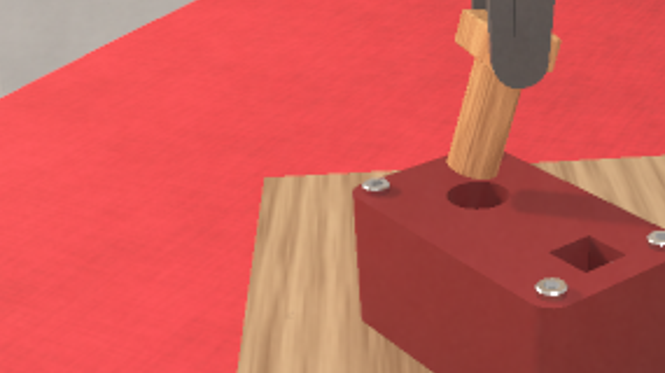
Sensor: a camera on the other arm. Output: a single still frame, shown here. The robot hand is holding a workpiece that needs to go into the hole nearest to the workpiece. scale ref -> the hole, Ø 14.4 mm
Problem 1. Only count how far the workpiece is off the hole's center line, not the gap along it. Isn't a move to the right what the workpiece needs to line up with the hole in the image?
Yes
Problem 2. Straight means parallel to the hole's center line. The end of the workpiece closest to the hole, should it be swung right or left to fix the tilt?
It should be swung right.
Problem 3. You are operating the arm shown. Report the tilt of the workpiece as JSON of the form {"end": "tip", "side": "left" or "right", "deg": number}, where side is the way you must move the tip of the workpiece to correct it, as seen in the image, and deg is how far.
{"end": "tip", "side": "right", "deg": 16}
